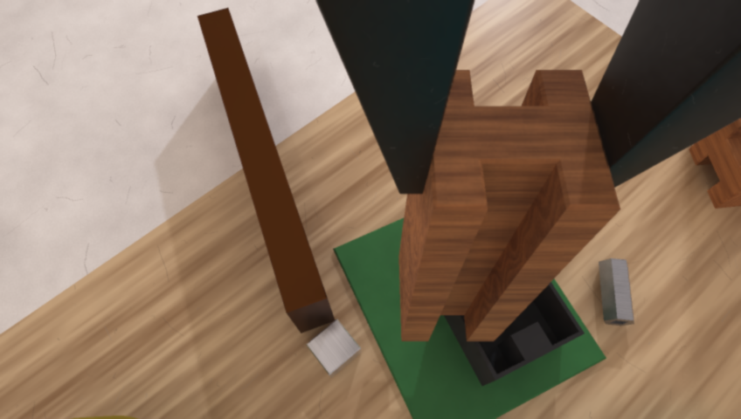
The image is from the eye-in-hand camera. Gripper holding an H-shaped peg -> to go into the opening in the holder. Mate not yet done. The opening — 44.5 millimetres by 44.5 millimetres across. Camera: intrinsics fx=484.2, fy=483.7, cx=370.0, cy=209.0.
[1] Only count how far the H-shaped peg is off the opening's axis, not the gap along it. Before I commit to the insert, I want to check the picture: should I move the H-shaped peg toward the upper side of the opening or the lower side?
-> Move it toward the lower side in the picture.
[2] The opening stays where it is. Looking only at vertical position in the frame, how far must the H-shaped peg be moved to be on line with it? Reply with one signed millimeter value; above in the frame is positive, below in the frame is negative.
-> -5.3 mm
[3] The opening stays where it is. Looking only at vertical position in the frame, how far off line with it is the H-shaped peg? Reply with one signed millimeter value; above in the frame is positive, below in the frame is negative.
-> +5.3 mm
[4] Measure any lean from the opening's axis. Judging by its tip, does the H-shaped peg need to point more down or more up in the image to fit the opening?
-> up
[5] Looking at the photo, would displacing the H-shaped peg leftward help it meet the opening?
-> No
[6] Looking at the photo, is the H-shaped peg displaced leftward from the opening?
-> Yes
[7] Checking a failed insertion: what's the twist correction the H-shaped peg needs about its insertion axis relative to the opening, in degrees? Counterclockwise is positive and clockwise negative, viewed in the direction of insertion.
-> 25°
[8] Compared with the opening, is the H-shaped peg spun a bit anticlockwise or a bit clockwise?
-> clockwise
